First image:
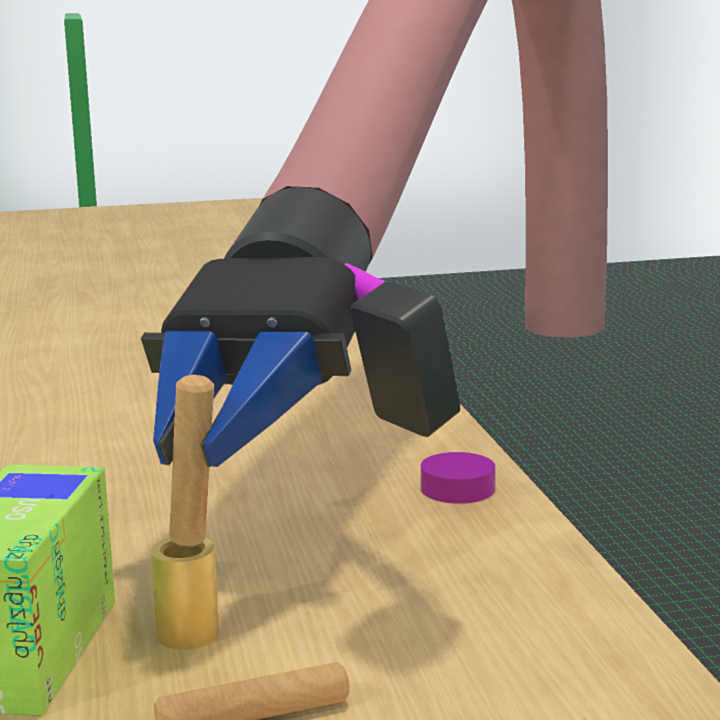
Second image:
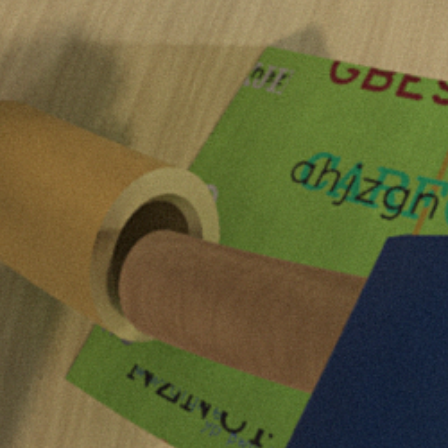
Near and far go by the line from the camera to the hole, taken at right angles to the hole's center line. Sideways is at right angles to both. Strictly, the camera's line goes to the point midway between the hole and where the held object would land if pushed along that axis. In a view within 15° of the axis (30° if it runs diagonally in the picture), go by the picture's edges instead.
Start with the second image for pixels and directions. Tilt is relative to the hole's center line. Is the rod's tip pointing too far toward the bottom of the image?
Yes

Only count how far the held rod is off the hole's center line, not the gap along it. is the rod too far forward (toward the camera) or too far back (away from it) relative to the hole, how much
too far forward, 1.8 mm

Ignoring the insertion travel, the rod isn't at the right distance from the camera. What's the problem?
It's too close to the camera.

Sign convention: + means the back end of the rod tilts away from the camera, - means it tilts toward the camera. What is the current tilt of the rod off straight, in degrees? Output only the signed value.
-6.1

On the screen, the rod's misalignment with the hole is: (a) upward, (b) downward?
(b) downward

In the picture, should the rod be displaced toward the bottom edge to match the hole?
No

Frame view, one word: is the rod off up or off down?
down
